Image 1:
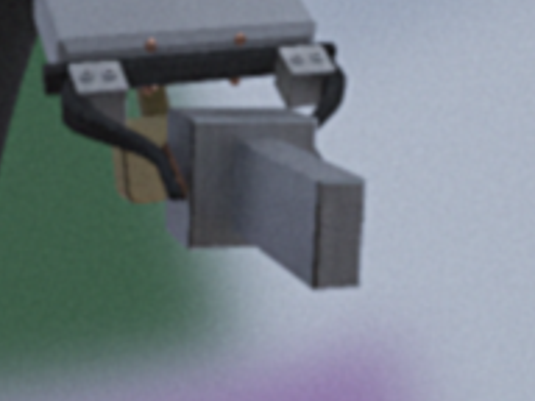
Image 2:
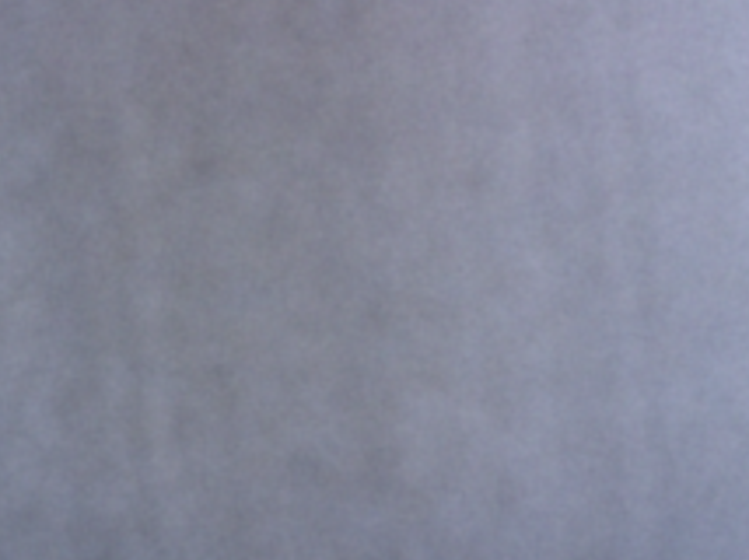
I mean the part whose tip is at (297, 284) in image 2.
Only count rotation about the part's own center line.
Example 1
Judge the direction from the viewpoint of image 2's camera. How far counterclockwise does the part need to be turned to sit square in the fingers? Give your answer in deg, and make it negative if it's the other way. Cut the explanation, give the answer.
-6
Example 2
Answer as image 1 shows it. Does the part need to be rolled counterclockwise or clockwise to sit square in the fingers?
Counterclockwise
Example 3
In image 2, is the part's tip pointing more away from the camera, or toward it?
Away
